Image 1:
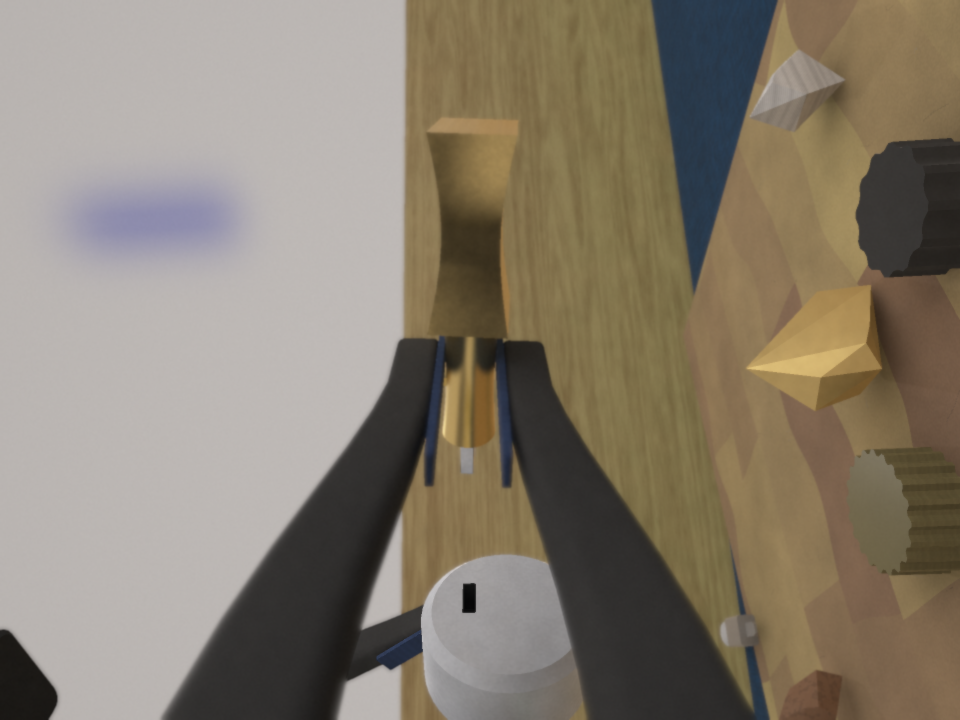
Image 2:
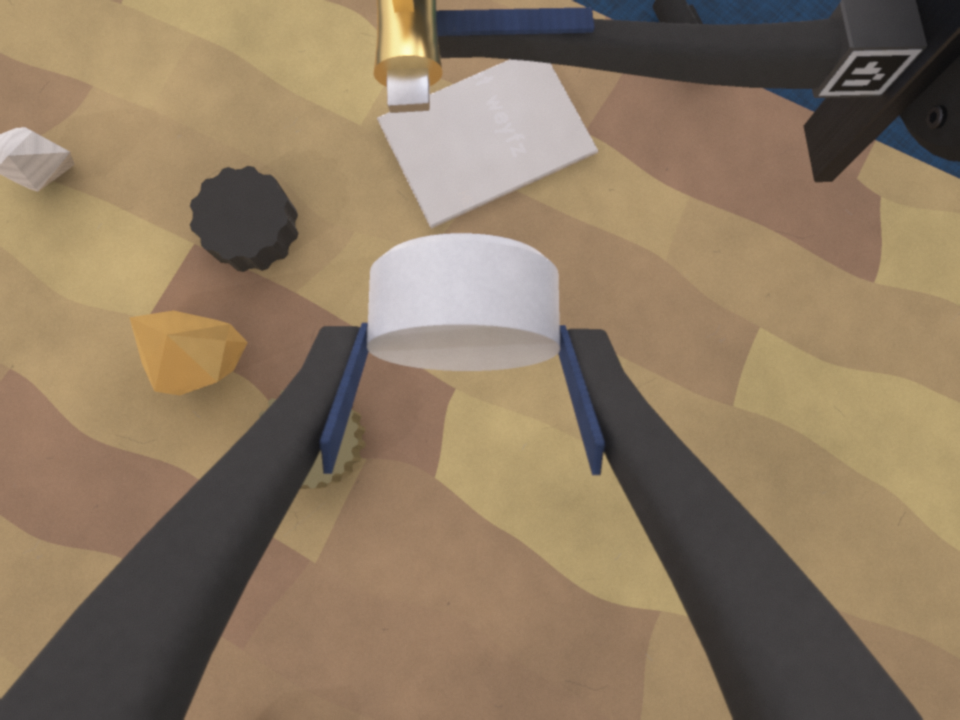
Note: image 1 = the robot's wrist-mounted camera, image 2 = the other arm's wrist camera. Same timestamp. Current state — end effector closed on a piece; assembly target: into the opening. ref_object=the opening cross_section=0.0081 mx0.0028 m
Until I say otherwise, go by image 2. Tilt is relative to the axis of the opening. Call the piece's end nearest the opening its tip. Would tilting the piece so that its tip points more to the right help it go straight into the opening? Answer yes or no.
no
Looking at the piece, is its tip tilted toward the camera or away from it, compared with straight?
toward
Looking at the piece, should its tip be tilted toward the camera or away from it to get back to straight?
away
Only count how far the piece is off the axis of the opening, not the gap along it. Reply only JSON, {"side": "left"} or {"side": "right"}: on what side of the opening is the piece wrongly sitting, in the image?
{"side": "left"}
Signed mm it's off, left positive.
7.8 mm
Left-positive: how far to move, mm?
-7.8 mm
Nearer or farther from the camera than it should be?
farther
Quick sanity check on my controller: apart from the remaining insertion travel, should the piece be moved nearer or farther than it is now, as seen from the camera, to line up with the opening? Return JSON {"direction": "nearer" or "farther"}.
{"direction": "nearer"}
